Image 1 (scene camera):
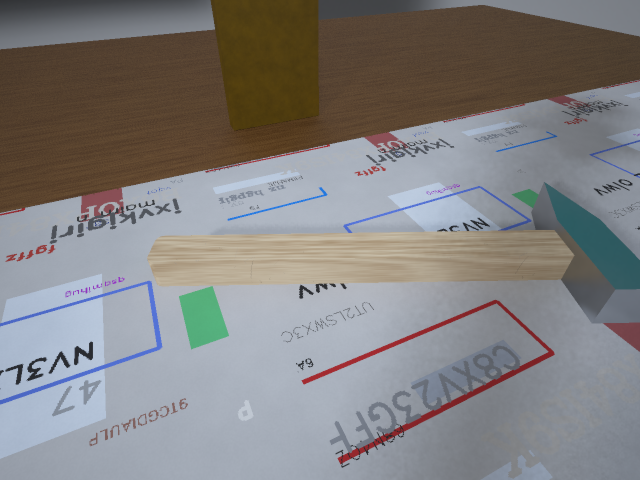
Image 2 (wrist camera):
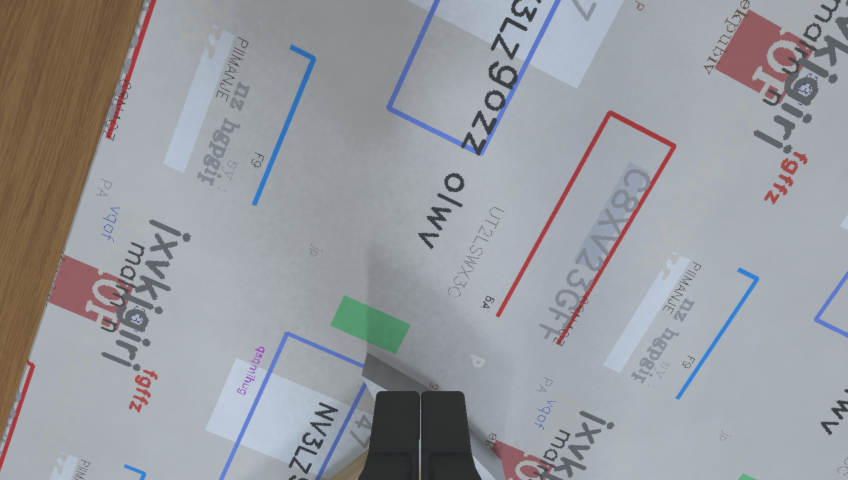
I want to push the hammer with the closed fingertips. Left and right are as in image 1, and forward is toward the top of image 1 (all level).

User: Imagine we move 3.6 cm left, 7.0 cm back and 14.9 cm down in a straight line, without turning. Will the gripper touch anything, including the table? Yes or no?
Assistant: Yes
